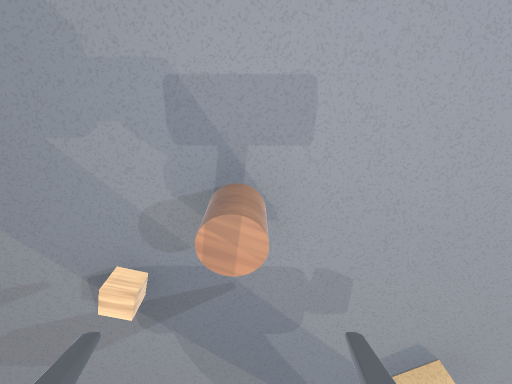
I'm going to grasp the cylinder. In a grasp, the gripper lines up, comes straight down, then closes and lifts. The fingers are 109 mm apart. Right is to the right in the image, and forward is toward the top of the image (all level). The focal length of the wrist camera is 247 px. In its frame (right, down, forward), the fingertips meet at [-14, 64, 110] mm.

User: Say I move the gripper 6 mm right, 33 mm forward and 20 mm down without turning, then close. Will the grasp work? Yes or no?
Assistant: Yes
